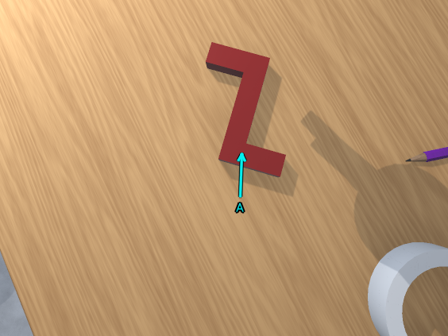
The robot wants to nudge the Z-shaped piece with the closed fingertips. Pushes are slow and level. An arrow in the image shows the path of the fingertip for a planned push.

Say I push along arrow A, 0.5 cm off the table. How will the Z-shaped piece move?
It slides along with almost no turn.
